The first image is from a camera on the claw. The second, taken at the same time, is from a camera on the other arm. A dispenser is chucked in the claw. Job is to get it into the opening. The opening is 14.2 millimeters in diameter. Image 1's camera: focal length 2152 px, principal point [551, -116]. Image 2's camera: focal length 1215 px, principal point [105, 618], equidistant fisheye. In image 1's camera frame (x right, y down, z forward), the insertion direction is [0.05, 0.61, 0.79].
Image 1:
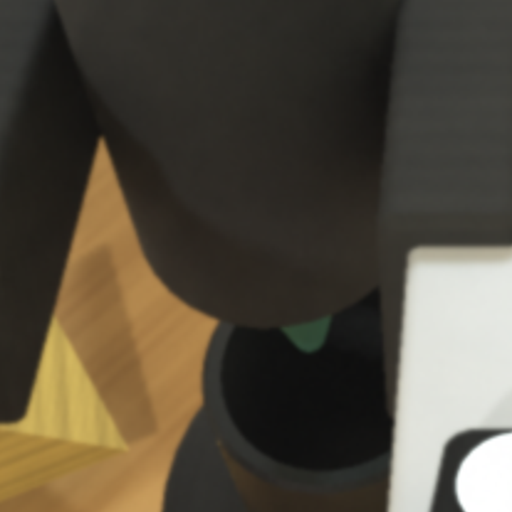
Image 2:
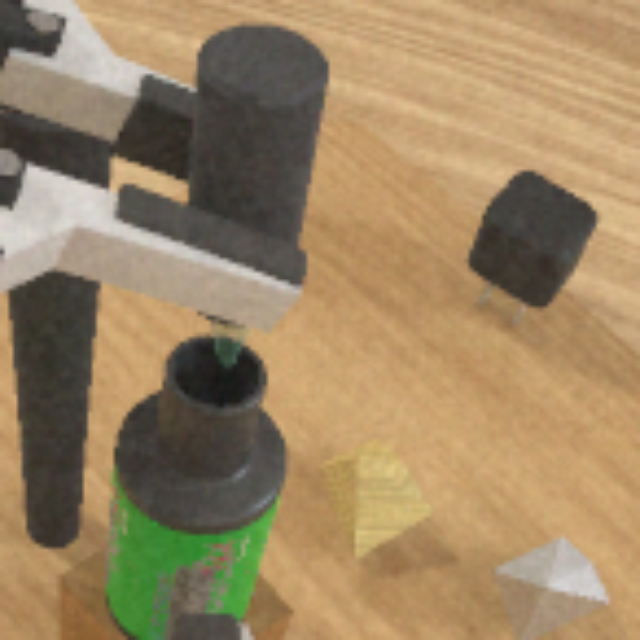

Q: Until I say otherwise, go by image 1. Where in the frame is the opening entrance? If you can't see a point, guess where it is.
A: [331, 364]
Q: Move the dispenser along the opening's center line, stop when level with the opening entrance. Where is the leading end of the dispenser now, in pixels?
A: [312, 345]
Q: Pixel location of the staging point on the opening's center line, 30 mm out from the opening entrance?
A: [256, 116]
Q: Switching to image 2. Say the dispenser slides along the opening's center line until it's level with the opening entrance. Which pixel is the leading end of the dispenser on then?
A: [225, 366]
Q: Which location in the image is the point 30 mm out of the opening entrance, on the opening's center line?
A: [239, 241]
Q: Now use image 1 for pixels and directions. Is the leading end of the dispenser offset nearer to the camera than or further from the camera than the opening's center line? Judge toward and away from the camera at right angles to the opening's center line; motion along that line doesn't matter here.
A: Further
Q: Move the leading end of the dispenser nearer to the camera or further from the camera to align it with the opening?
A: Nearer
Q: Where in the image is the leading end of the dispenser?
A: [309, 337]
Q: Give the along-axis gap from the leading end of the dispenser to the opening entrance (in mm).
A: 1.1
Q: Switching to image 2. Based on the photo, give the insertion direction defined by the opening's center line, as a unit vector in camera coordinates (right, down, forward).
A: [-0.04, 0.46, 0.89]
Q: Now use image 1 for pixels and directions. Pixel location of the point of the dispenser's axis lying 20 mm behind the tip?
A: [277, 189]
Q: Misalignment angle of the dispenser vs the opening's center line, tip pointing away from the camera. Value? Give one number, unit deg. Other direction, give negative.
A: 3
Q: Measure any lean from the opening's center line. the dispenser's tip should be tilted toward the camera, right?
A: yes
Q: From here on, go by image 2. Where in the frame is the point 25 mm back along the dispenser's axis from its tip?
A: [239, 260]
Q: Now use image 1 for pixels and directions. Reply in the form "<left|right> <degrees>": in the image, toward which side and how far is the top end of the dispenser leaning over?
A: right 2
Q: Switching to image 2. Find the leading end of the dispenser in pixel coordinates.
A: [226, 362]
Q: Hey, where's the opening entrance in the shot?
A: [216, 371]
